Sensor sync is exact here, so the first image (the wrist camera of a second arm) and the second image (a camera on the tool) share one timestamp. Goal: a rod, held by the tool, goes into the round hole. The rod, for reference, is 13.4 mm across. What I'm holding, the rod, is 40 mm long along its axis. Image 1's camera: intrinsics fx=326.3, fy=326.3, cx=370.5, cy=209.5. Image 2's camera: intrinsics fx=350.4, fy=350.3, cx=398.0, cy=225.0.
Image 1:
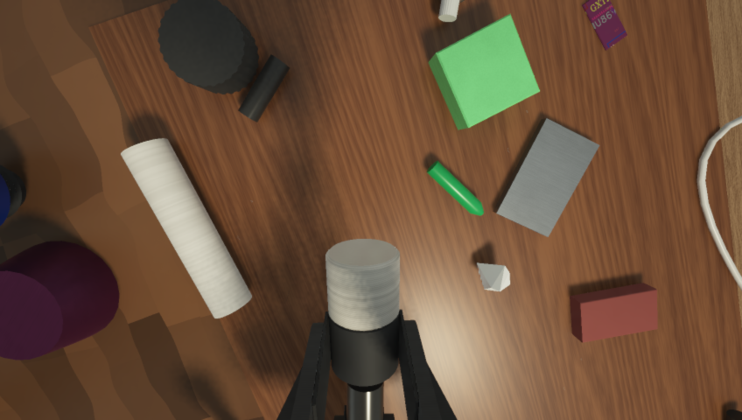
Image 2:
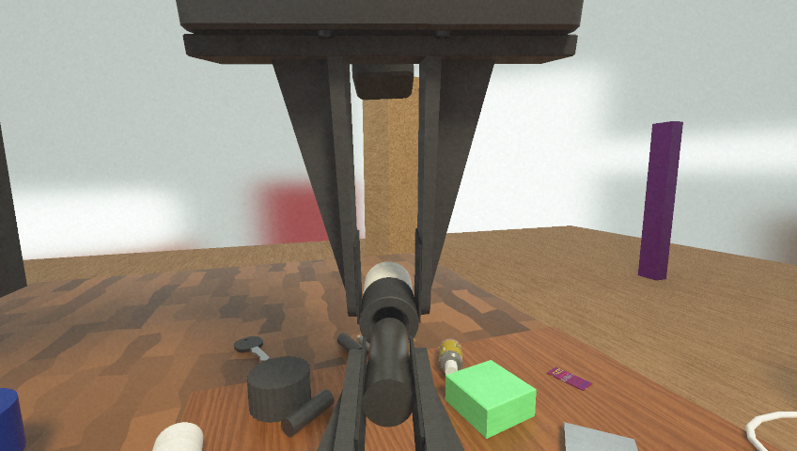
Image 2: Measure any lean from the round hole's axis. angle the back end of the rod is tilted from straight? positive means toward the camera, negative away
+6°
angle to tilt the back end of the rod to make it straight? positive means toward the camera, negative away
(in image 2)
-6°
